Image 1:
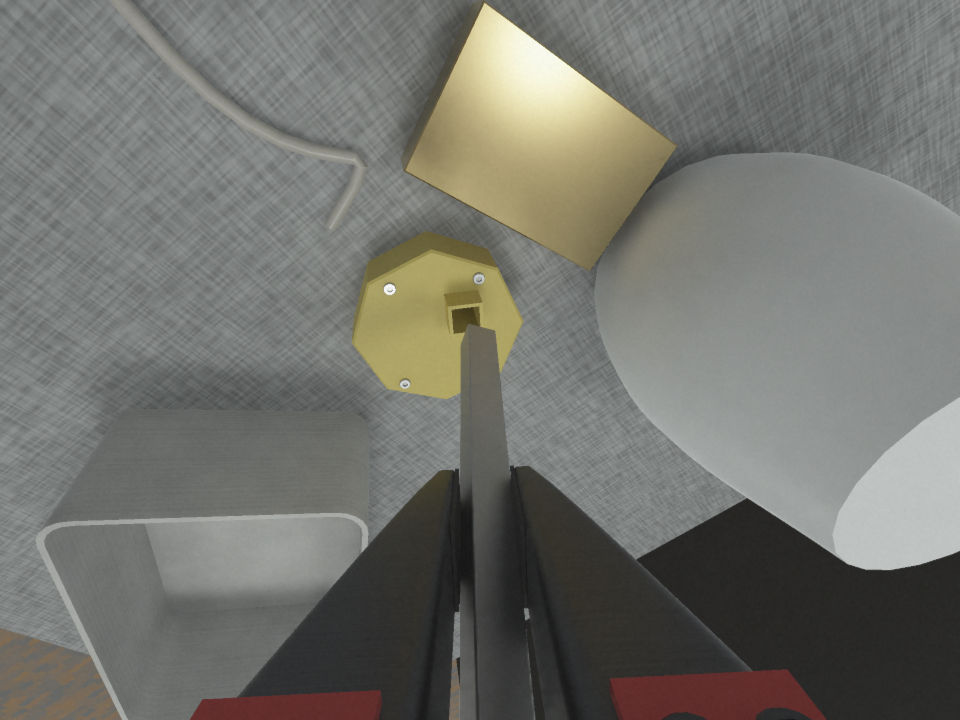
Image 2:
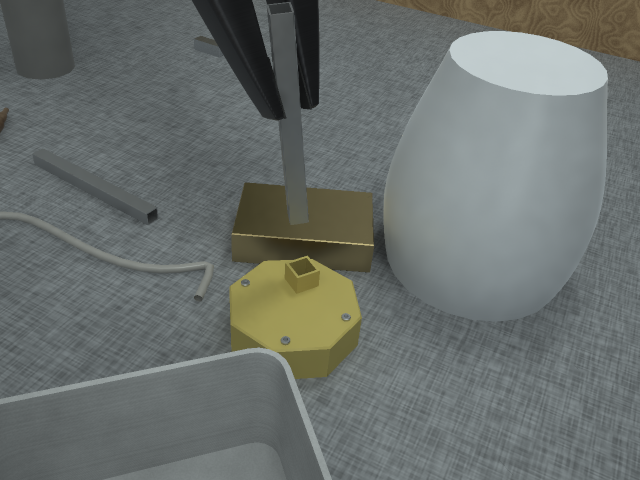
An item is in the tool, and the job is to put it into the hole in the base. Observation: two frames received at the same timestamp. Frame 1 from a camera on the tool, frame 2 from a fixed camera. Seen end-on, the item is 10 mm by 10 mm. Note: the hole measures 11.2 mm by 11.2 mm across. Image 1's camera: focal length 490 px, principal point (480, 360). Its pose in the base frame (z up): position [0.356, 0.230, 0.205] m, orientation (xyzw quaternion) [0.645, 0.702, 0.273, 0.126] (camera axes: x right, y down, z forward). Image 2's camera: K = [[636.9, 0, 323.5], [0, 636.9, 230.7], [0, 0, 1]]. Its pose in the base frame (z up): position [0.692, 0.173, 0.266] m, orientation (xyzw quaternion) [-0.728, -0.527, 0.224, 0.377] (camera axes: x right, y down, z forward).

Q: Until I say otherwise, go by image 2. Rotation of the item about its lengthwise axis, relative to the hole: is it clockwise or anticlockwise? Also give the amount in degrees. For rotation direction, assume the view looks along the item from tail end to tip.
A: clockwise, 20°
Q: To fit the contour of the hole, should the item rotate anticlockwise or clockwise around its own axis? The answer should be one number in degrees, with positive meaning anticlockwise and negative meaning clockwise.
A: 20
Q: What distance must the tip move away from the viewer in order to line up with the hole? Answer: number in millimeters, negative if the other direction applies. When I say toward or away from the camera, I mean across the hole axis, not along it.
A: -7.0
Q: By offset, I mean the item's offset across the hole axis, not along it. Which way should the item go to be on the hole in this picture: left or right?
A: right
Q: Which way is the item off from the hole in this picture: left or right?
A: left
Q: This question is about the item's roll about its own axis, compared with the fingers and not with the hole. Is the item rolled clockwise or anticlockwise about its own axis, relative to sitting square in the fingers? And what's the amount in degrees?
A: clockwise, 20°
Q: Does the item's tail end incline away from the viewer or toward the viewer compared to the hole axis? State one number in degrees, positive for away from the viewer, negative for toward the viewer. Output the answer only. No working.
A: -6
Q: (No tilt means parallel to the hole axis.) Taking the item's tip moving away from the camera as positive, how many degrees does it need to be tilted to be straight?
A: -6°
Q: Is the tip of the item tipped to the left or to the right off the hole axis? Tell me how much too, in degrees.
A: right, 6°
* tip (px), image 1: (477, 338)
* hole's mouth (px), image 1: (466, 320)
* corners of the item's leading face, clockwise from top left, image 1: (468, 323), (496, 330), (487, 353), (459, 346)
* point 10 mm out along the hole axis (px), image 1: (470, 332)
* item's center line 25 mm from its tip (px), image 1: (480, 384)
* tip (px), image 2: (298, 217)
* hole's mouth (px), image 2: (302, 266)
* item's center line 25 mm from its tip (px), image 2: (295, 181)
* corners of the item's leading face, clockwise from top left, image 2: (287, 212), (305, 209), (309, 222), (290, 225)
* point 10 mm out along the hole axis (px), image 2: (303, 252)
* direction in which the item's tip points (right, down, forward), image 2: [0.03, 0.71, 0.70]
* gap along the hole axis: 28.2 mm
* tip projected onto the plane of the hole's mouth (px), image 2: (295, 257)
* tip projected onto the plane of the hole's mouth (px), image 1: (465, 302)
